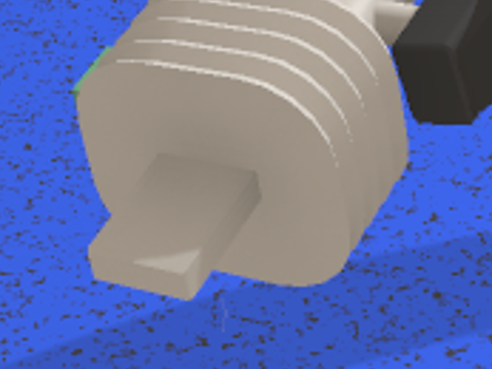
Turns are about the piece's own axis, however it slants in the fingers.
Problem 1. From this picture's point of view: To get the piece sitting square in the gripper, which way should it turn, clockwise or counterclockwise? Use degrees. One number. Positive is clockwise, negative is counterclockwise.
-8.4
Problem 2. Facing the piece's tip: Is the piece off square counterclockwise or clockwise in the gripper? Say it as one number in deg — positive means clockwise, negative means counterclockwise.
+8.4
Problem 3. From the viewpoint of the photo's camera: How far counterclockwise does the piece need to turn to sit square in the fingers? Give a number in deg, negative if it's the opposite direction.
+8.4
